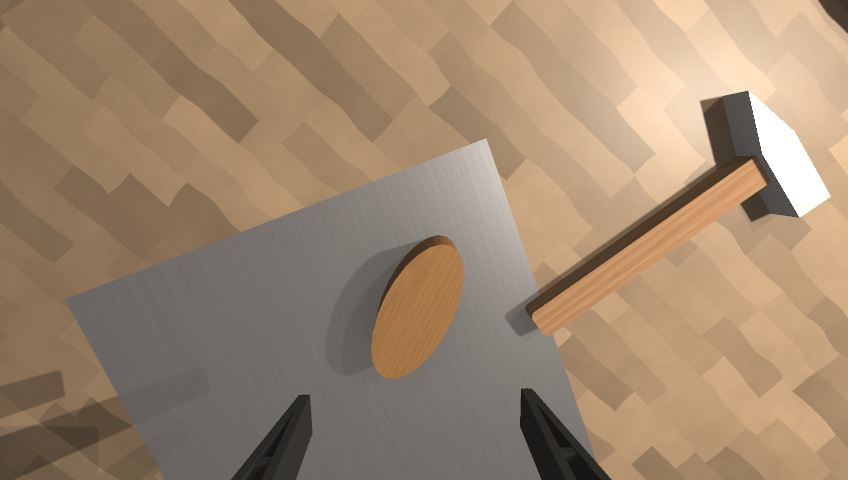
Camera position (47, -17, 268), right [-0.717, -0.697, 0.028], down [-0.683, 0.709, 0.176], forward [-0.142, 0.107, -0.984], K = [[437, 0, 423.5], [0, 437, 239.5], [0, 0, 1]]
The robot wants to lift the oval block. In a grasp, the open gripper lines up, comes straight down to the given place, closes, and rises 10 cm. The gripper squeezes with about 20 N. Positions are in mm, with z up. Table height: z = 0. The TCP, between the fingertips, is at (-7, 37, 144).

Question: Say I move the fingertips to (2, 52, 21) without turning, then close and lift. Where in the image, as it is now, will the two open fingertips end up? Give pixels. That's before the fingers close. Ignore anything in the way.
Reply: (329, 302) and (439, 299)

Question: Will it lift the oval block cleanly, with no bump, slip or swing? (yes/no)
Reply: no

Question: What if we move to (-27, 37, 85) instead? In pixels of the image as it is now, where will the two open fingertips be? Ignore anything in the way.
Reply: (374, 366) and (518, 363)

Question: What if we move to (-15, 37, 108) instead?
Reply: (347, 374) and (511, 369)
